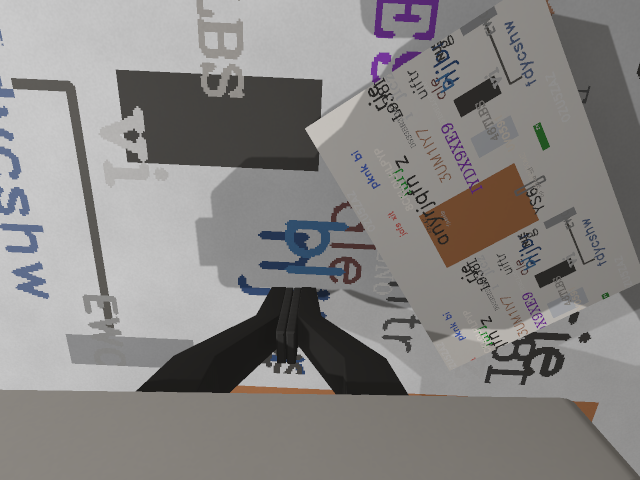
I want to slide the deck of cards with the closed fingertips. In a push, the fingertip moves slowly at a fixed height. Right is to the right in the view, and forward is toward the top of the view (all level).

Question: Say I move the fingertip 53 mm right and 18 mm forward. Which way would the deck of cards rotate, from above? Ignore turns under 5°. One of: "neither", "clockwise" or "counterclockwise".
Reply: counterclockwise

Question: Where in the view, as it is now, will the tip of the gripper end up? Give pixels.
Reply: (456, 251)

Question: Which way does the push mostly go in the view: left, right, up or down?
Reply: right

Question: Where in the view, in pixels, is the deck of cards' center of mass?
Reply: (473, 202)
